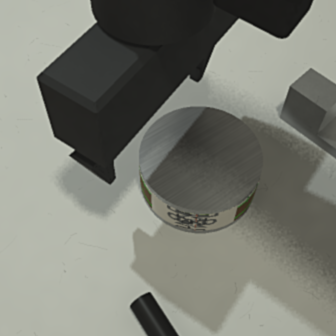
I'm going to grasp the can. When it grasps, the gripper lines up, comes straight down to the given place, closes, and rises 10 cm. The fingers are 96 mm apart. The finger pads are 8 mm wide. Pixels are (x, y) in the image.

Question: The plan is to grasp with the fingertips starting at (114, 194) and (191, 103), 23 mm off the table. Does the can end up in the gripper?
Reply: No.
